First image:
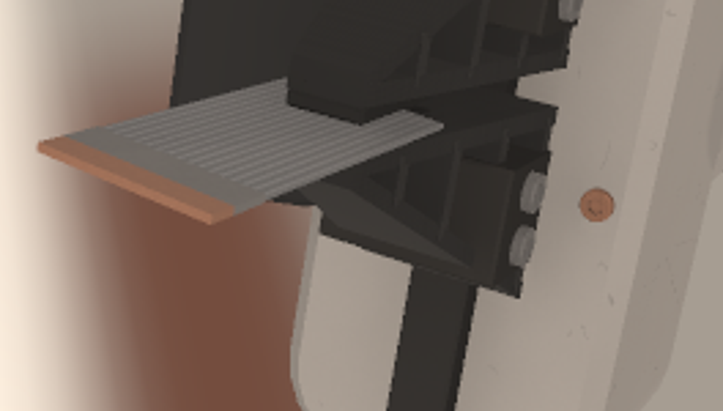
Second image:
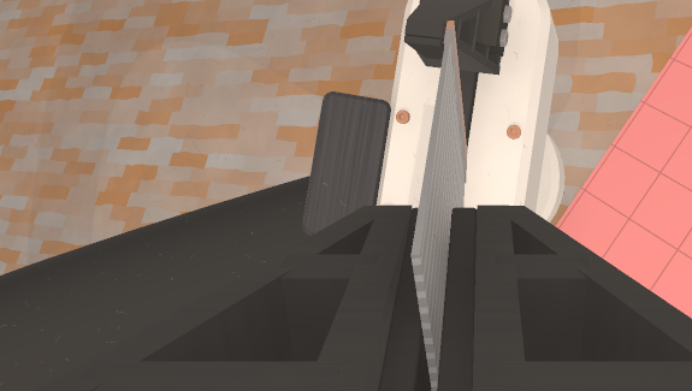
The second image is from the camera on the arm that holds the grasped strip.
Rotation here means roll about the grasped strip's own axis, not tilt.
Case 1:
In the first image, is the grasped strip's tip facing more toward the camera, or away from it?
toward
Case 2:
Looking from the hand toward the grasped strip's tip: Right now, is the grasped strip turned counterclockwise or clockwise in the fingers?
counterclockwise
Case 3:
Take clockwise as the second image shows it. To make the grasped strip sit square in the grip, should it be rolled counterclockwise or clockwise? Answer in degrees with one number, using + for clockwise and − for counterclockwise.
4.6
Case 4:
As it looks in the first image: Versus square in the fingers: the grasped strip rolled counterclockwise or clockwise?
clockwise
